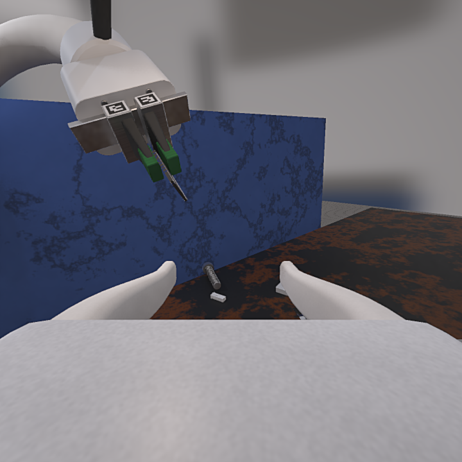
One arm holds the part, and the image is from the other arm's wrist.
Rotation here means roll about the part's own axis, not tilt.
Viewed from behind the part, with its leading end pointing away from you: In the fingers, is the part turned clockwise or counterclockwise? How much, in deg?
16 deg clockwise
